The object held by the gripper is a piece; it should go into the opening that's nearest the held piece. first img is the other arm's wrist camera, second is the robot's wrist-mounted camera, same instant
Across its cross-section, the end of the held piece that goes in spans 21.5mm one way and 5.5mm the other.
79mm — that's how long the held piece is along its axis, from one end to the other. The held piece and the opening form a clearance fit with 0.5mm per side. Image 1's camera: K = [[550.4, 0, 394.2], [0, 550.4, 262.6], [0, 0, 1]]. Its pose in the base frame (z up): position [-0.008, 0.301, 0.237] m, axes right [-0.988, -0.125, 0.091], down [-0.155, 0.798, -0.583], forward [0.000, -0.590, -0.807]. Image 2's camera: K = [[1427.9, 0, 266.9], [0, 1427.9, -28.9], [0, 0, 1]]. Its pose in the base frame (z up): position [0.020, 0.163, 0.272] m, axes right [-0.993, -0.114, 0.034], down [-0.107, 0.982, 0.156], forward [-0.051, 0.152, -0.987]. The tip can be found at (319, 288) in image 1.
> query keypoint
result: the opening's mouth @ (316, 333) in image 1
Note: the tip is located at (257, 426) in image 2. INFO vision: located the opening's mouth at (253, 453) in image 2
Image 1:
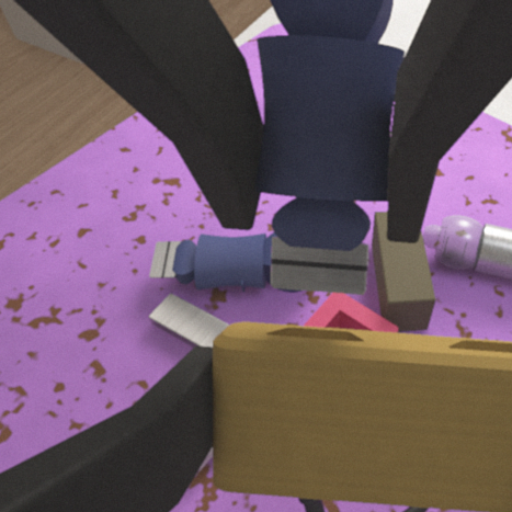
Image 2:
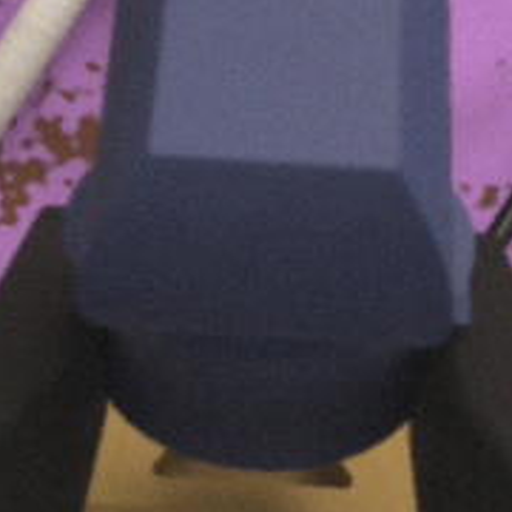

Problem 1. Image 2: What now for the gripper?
It's lined up and straight, so slide it straight in.
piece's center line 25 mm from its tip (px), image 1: (325, 178)
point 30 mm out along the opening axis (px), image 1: (321, 204)
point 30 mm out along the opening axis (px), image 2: (256, 368)
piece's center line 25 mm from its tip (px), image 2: (261, 349)
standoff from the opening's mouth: 11 mm
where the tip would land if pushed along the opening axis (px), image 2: (256, 453)
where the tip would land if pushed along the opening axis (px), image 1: (317, 333)
